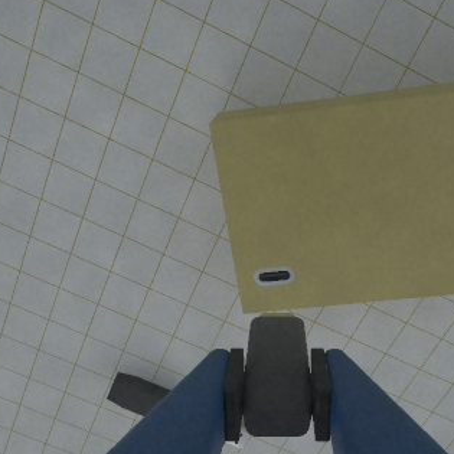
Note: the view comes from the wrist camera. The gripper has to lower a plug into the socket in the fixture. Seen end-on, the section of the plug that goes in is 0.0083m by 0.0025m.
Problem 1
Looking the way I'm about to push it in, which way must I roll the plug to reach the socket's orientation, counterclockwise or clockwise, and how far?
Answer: Counterclockwise, 7.4°.
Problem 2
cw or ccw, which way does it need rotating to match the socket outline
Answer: ccw
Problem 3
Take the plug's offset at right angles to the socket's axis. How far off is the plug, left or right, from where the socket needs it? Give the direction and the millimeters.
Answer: 2.0 mm right
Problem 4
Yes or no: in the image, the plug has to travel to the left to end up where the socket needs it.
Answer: Yes
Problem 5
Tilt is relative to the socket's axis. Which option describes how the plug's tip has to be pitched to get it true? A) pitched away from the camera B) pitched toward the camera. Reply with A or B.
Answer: B
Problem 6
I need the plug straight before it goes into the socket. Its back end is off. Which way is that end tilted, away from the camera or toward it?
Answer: Toward the camera.
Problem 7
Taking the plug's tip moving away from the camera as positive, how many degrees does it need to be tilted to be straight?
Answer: -8.8°
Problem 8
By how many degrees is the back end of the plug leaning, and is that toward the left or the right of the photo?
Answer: 2.1°, toward the right.
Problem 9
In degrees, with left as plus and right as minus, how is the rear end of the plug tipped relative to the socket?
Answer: -2.1°
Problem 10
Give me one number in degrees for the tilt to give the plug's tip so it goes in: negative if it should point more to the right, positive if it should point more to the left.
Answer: -2.1°
